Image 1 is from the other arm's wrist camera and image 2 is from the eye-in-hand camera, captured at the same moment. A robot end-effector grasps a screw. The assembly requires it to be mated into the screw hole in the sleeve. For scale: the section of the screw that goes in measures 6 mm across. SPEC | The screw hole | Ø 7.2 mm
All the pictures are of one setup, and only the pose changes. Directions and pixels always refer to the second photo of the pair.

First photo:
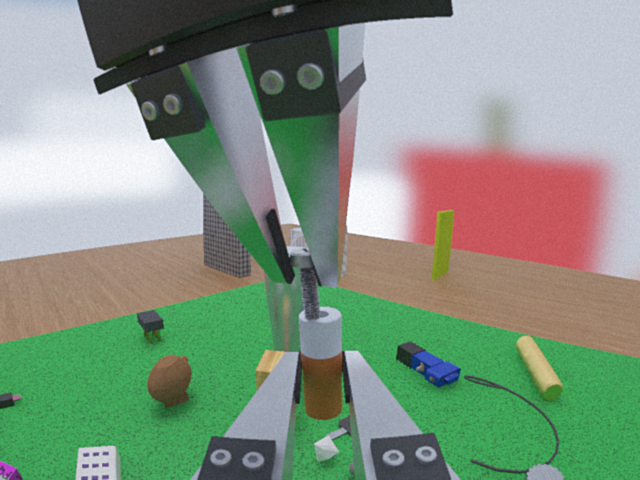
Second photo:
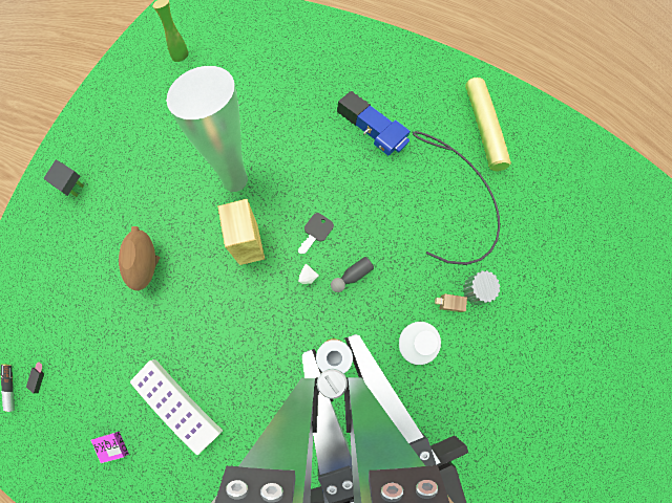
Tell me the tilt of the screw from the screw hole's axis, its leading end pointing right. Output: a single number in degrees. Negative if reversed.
3.1
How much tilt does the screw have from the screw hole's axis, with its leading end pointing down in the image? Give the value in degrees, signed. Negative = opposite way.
0.1
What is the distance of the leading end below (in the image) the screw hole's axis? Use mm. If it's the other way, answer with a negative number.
8.3

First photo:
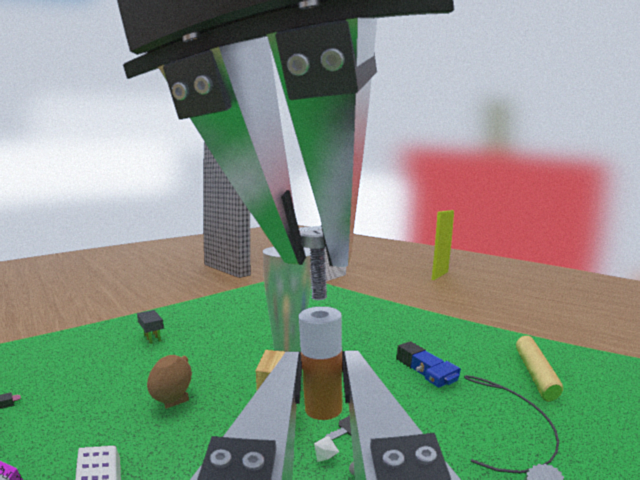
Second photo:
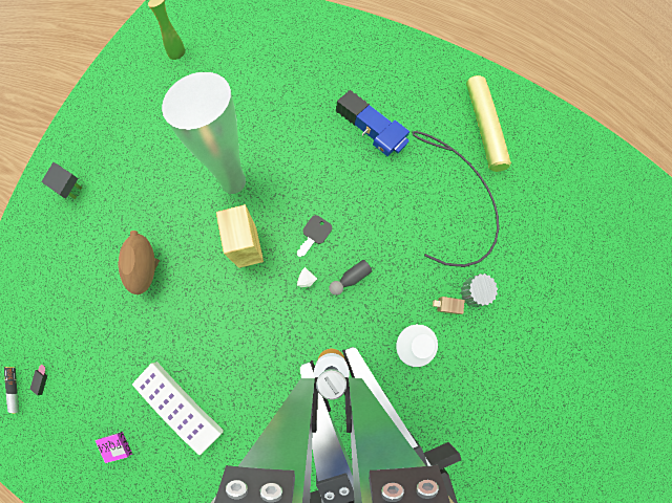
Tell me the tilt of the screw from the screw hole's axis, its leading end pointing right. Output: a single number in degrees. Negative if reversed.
0.0
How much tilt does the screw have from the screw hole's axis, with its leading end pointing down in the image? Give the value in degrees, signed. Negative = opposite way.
0.0
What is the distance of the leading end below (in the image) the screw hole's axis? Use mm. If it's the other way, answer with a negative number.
0.0

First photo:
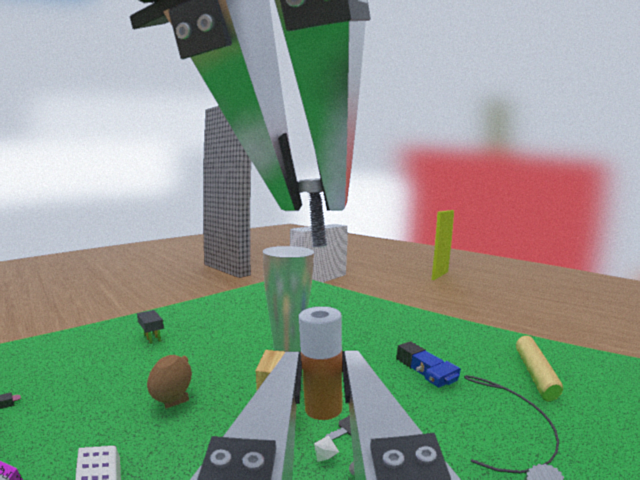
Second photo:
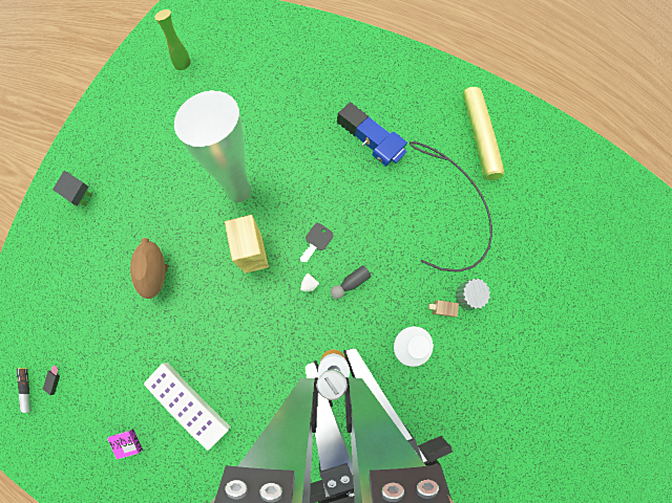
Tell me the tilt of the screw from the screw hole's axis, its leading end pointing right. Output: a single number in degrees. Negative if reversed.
3.0
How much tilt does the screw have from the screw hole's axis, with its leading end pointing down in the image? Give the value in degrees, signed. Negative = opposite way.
-0.8
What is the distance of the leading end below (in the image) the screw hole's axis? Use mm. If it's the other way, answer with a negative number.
-2.3

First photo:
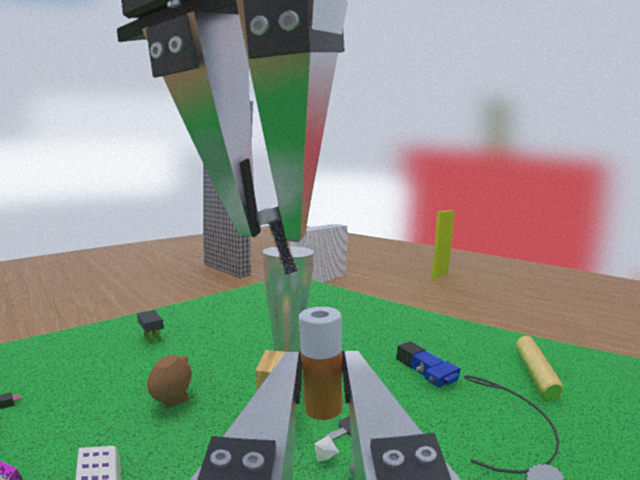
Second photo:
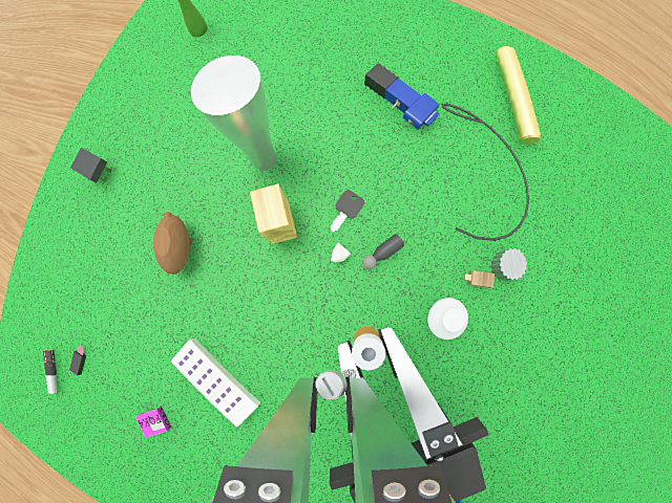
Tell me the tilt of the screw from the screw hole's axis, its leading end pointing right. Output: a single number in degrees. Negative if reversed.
18.1
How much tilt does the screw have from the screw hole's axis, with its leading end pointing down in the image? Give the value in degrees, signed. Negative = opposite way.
2.7
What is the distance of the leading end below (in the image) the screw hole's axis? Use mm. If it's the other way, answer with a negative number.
5.7

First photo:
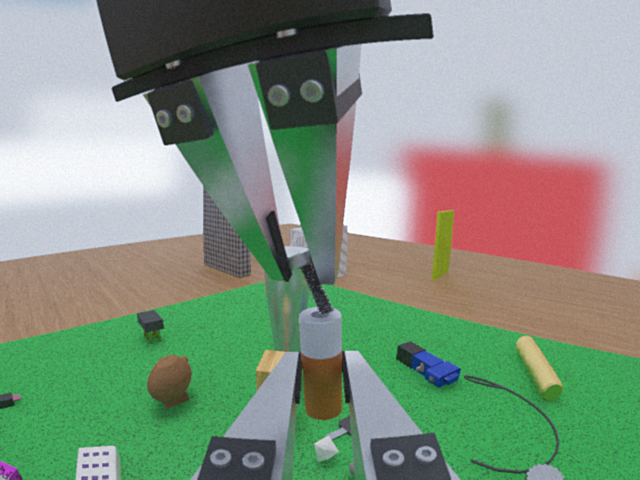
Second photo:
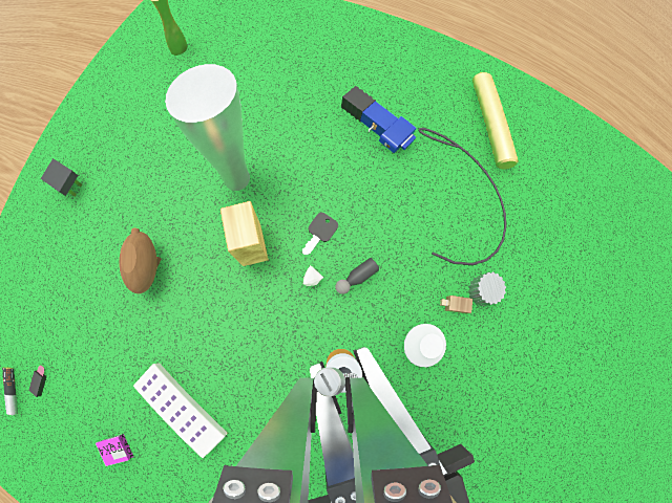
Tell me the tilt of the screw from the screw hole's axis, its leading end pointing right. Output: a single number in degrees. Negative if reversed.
26.2
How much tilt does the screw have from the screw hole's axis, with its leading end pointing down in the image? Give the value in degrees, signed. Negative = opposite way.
5.7
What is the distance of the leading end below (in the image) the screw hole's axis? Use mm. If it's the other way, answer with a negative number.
1.8
